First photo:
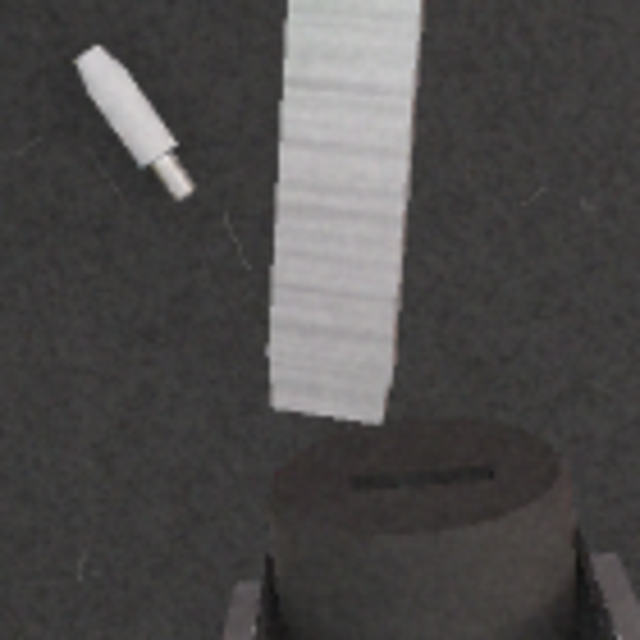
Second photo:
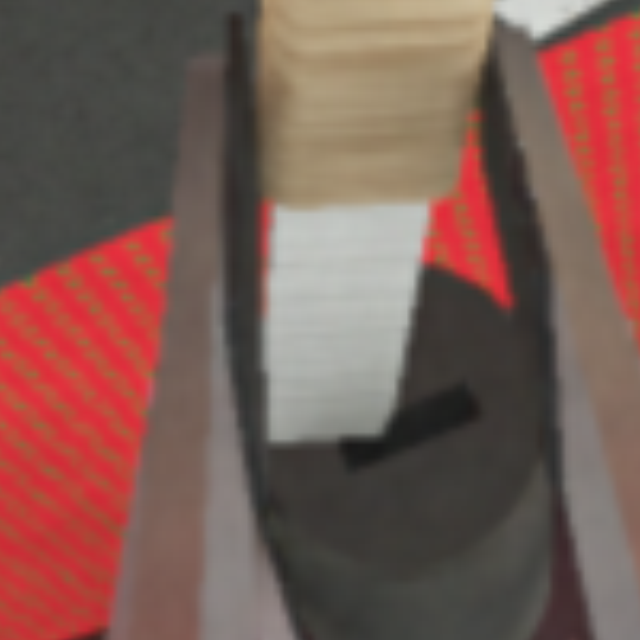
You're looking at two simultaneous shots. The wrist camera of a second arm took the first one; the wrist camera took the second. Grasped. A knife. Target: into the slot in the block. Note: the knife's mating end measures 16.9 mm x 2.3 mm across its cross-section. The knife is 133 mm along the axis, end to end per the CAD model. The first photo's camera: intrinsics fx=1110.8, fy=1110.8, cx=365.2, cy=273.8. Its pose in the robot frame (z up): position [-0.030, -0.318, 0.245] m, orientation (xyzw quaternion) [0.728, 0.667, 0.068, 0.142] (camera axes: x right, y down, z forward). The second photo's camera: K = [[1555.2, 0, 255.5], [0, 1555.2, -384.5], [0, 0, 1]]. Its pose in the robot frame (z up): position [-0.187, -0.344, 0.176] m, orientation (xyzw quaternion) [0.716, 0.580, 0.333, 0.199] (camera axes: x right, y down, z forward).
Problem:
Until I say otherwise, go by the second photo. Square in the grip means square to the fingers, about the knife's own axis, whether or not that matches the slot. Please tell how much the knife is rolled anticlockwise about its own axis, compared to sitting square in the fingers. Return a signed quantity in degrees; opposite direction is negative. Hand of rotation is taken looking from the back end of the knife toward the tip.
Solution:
2.9

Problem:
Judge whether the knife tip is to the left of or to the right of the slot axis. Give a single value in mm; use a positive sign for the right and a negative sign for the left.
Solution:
-12

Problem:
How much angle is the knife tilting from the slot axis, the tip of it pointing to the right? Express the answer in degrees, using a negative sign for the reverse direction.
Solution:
-9.2

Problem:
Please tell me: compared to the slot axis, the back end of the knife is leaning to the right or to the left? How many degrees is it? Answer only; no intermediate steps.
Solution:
9.2° right

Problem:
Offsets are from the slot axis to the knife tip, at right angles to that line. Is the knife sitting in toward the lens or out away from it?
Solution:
in

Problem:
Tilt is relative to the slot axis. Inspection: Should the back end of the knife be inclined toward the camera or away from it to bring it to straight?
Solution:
The back end should be inclined 2.4° toward the camera.

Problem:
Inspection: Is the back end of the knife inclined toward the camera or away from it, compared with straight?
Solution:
The back end is inclined 2.4° away from the camera.

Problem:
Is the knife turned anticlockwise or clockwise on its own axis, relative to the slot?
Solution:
clockwise

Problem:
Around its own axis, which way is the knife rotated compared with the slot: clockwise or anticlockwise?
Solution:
clockwise
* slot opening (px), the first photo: (420,478)
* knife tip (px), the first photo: (327,414)
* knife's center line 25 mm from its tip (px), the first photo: (339,233)
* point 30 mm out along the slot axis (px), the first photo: (402,266)
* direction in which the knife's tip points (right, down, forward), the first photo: [-0.07, 0.97, 0.22]
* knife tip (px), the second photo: (321,433)
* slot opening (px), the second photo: (409,426)
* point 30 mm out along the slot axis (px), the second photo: (395,328)
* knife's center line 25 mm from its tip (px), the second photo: (334,336)
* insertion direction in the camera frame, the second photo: [0.12, 0.74, 0.66]
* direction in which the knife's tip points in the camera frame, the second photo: [-0.03, 0.79, 0.61]
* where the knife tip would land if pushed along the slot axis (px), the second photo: (329,464)
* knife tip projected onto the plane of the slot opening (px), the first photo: (334,486)
